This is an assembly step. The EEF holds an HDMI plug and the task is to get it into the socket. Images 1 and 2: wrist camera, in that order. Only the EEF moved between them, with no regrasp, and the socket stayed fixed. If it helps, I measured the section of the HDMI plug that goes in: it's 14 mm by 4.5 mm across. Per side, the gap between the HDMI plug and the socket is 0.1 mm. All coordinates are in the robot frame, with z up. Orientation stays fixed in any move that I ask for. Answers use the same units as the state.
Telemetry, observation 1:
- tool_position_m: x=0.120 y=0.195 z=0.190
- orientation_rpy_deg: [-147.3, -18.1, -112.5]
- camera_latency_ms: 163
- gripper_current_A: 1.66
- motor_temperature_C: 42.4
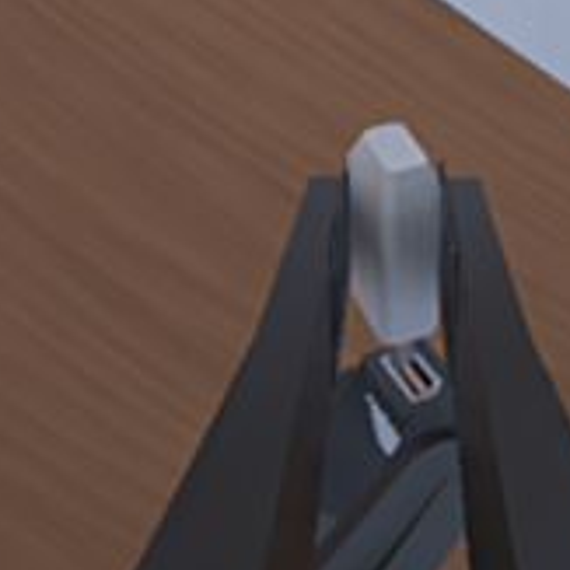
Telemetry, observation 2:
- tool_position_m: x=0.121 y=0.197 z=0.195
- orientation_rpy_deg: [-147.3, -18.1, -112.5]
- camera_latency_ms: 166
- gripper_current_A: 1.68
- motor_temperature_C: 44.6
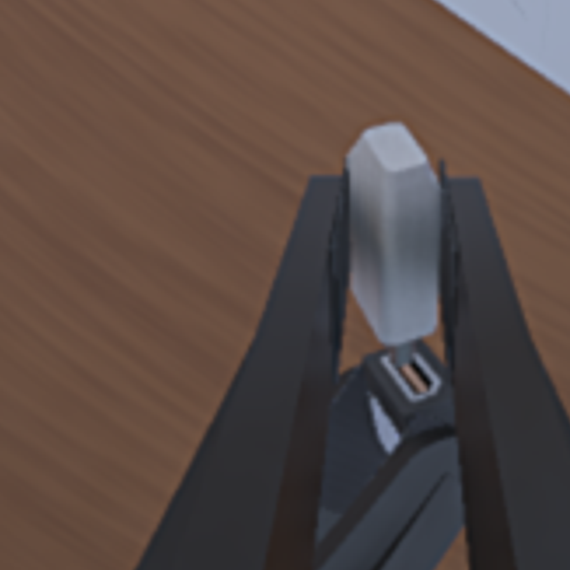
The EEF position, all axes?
x=0.121 y=0.197 z=0.195
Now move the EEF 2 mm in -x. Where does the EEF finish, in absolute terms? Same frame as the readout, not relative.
x=0.119 y=0.197 z=0.195
